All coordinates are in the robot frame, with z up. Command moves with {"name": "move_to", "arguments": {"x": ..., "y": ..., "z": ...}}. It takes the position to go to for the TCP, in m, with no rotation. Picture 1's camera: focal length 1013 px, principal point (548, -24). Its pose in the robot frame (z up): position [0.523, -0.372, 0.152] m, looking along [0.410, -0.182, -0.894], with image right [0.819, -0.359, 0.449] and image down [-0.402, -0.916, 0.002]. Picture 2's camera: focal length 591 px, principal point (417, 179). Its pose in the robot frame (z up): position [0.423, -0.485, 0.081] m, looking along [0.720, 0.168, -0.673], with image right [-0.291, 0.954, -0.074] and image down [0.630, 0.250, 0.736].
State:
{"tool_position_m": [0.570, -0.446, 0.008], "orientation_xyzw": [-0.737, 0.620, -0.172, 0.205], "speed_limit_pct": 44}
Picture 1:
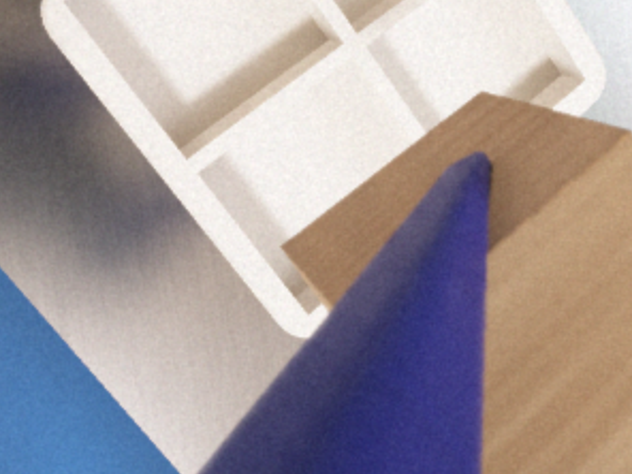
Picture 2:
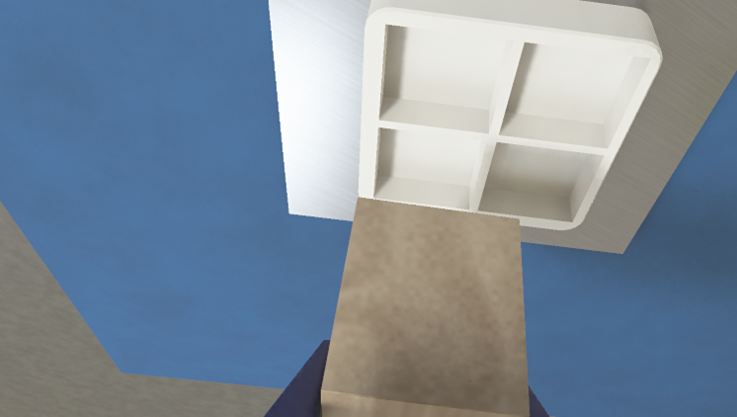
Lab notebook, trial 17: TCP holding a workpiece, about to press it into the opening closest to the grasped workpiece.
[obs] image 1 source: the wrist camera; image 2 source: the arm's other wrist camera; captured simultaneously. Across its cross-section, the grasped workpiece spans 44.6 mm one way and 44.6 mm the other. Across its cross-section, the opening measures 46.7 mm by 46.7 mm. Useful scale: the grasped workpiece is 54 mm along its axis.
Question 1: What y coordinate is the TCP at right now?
-0.446
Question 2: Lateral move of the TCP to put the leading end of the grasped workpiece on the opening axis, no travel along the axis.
{"name": "move_to", "arguments": {"x": 0.568, "y": -0.446, "z": 0.008}}
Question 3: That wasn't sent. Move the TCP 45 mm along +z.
{"name": "move_to", "arguments": {"x": 0.570, "y": -0.446, "z": 0.053}}
